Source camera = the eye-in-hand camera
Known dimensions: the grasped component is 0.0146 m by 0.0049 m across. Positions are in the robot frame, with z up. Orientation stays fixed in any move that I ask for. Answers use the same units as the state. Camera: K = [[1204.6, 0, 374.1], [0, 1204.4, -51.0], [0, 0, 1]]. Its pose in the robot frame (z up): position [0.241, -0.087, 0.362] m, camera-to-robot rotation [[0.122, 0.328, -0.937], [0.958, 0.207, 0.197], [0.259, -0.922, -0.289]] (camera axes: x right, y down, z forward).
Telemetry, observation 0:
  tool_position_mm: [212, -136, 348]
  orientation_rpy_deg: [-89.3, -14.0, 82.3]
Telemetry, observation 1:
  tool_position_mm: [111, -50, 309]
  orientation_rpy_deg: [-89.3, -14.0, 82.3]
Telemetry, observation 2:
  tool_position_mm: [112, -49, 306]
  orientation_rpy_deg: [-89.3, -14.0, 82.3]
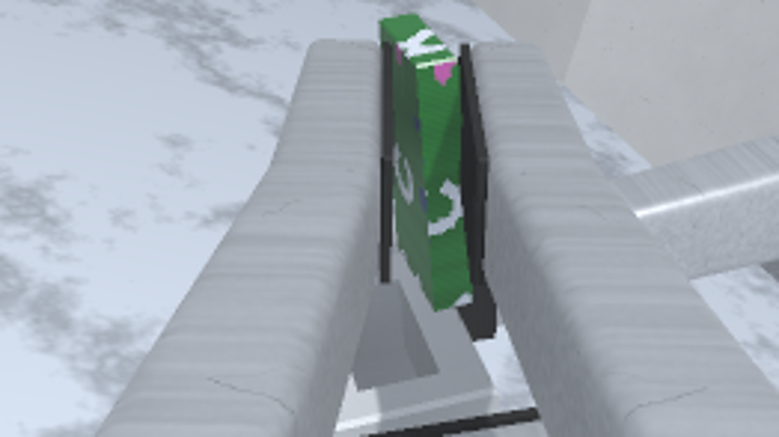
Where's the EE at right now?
[112, -49, 306]

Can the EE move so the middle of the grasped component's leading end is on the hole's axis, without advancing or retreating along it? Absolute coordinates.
[111, -56, 304]

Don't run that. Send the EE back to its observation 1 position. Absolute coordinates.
[111, -50, 309]
